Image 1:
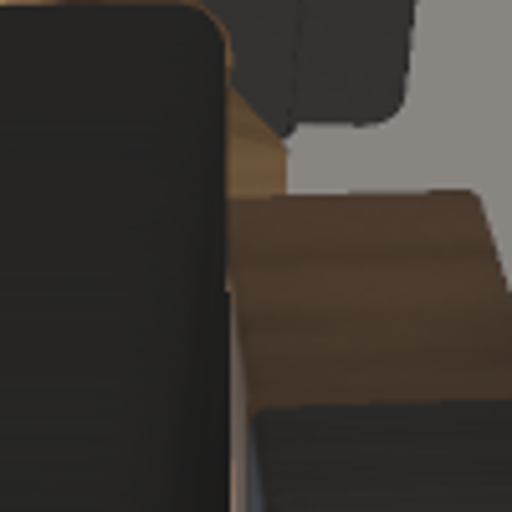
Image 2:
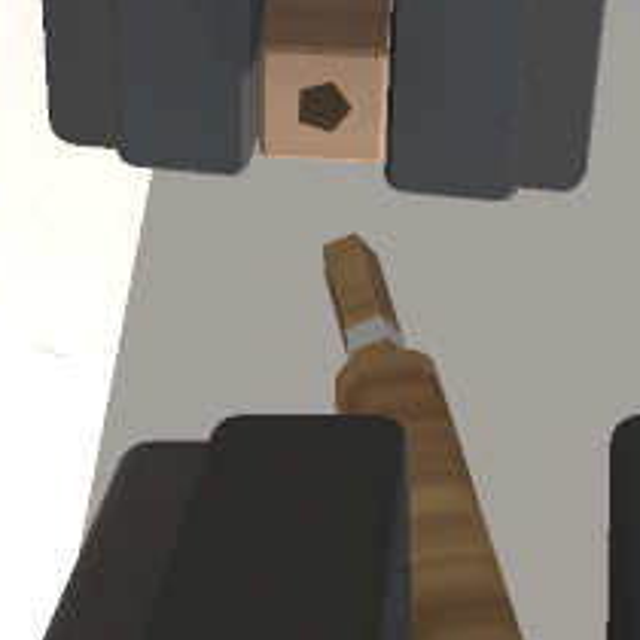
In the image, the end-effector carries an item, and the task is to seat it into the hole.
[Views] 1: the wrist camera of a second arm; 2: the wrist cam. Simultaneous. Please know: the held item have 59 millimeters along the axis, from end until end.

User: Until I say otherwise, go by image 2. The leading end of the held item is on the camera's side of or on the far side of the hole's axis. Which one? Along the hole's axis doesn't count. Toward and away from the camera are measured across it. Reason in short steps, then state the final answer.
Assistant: Image 2: tip at [347, 255], hole at [322, 107]
Image 1: tip at [248, 179], hole at [348, 308]
Let g be the gap along the axis, d the offset away from image 2's camera, and s the offset to the right in image 2
s ≈ 2.4 mm
In image 2 it looks 9.4 mm out along the axis: 0.45 g + 0.89 d - 0.01 s = 9.4
In image 1 it looks 5.6 mm out along the axis: 0.41 g - 0.9 d + 0.14 s = 5.6
Solving: g = 17.1 mm, d = 1.9 mm
Answer: far side

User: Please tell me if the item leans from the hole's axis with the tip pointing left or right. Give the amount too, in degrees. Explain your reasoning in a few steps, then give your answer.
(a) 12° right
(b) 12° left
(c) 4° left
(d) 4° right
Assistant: Tip at [347, 255]
30 mm back along its center line: [435, 557]
If it were straight, that would be at [330, 532]
The difference has a component of 107.4 px right
At about 17.94 px/mm, that's 107.4 / 17.94 = 6.0 mm
Its rear end leans asin(6.0 / 30) = 12° that way, so its tip points left
Answer: b
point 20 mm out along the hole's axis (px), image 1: [302, 99]
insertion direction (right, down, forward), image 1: [0.07, 0.39, -0.92]
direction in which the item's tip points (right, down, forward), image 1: [0.27, 0.32, -0.91]
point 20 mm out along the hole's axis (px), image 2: [310, 250]
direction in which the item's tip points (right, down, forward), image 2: [-0.20, -0.66, 0.73]
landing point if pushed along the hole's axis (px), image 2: [354, 134]
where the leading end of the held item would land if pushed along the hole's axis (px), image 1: [281, 365]

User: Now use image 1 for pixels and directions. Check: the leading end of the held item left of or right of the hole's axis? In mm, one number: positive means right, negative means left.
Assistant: -2.6

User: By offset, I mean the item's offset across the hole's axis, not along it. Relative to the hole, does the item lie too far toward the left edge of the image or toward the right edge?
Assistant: It lies too far toward the left edge.
